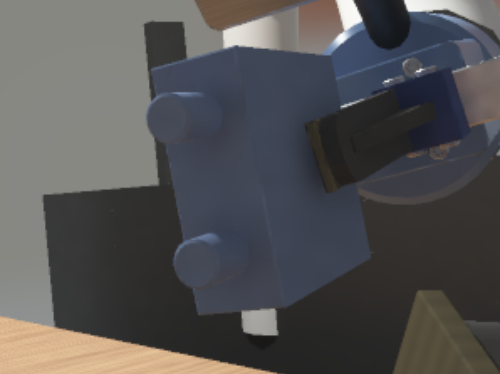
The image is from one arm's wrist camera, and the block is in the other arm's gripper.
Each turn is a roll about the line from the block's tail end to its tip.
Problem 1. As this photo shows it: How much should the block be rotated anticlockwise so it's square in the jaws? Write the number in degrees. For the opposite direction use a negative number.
5
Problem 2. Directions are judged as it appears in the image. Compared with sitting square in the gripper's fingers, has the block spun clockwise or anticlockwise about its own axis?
clockwise
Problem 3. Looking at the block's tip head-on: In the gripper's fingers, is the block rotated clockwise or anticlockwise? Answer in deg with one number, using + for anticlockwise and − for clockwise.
-5
